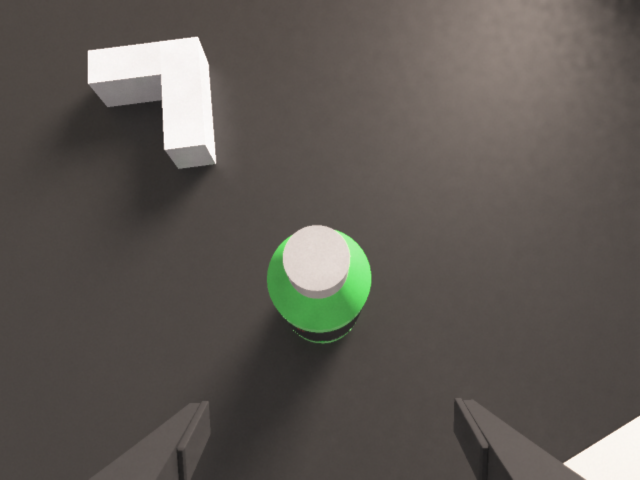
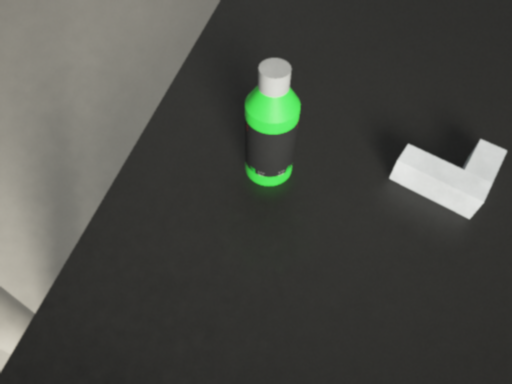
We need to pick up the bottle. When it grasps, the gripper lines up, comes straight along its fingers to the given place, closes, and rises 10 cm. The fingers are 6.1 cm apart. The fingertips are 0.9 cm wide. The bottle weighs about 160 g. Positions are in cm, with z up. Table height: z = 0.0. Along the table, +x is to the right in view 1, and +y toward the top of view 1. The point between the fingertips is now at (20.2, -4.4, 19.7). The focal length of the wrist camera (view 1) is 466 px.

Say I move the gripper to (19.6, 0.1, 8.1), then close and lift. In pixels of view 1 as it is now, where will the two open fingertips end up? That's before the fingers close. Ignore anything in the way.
(259, 304) and (377, 303)

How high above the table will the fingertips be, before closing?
8.1 cm

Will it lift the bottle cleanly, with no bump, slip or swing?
Yes.

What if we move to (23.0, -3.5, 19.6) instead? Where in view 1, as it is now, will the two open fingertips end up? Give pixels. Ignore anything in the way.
(319, 376) and (557, 373)

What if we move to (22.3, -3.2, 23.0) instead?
(280, 363) and (604, 359)

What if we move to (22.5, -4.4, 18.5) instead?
(303, 413) and (526, 411)

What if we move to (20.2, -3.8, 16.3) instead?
(237, 387) and (424, 384)
